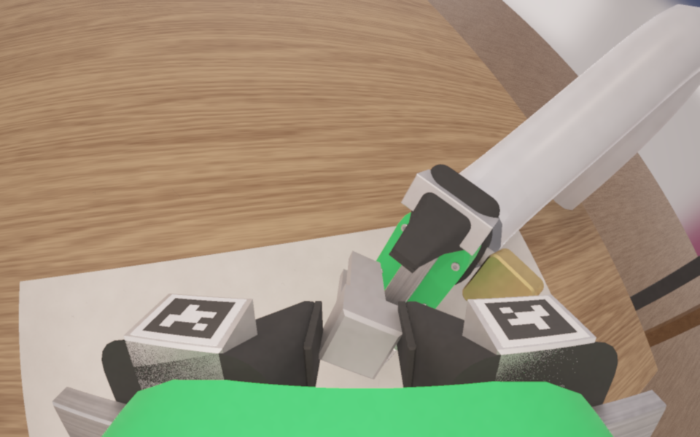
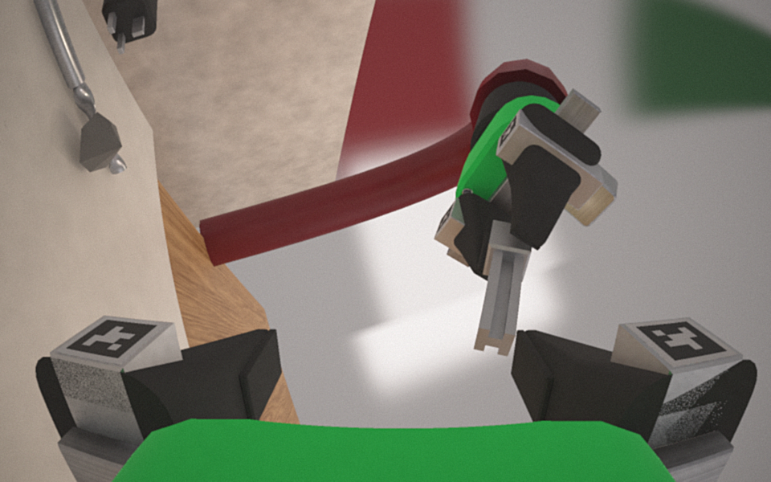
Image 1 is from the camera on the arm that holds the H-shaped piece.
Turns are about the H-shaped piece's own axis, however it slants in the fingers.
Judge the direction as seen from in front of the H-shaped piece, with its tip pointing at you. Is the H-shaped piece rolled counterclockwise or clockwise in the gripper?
Counterclockwise
